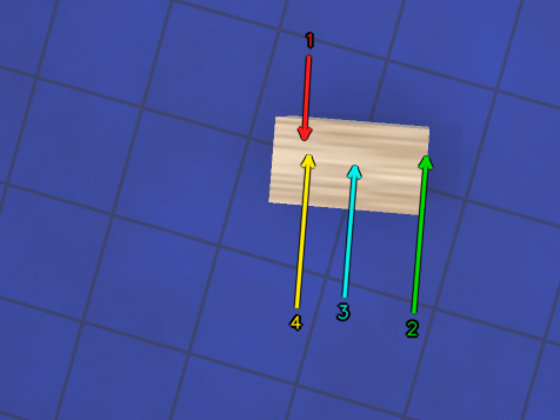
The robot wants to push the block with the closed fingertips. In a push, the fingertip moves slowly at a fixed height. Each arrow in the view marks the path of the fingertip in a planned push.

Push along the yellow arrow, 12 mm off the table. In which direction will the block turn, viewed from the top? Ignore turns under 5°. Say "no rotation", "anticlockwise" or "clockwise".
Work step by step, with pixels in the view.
The push goes from [296, 306] to [308, 156].
In the view, it goes mostly up.
The center of mass is at [353, 162].
The push's line passes left of the center of mass.
Pushing up, left of the center of mass, turns it clockwise.
Answer: clockwise
